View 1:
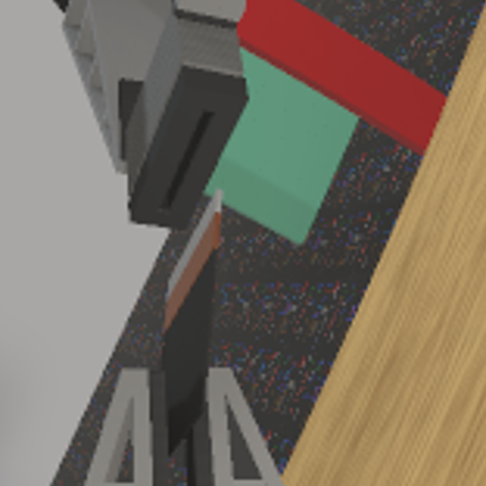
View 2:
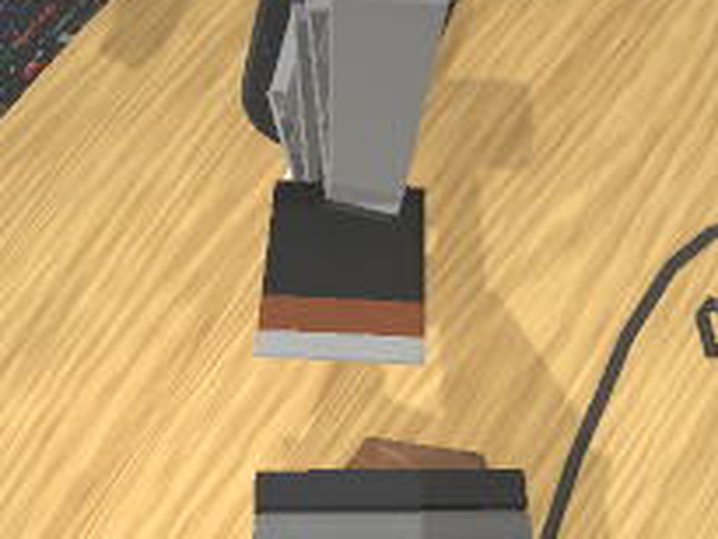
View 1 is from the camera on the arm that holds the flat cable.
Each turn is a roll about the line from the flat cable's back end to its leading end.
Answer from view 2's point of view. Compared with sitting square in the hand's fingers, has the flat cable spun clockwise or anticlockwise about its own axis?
Anticlockwise
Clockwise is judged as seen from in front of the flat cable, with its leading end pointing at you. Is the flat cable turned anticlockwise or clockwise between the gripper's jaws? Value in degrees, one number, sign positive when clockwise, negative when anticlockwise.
-13
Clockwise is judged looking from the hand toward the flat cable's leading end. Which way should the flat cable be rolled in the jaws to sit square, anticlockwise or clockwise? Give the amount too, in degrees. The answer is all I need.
Anticlockwise, 13 degrees
